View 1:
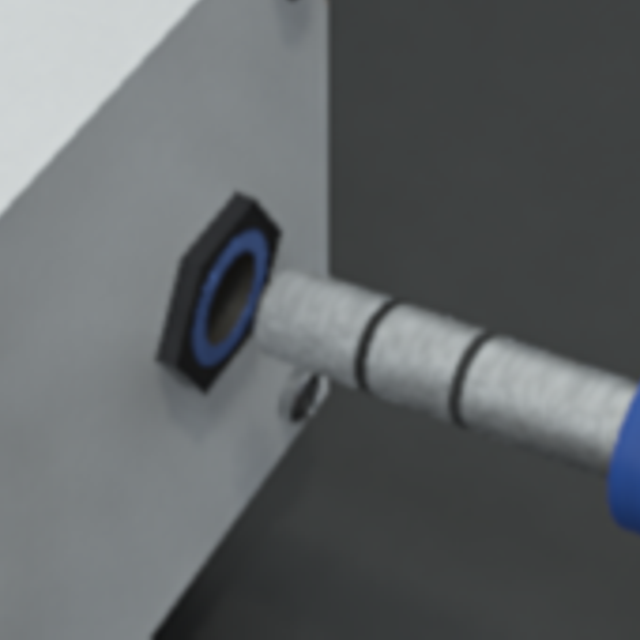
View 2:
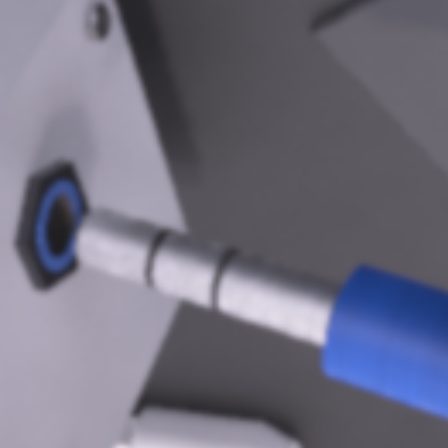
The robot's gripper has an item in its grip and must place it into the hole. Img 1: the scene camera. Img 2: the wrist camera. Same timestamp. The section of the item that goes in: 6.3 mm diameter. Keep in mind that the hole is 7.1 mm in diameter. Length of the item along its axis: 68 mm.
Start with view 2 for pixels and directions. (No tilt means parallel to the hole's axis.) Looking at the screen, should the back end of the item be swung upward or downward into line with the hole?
upward

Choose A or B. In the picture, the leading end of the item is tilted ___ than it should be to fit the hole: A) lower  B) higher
B

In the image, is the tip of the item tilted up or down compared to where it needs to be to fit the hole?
up

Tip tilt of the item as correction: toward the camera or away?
As correction, the tip should be tilted 1.5° toward the camera.

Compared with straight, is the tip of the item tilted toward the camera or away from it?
The tip is tilted 1.5° away from the camera.
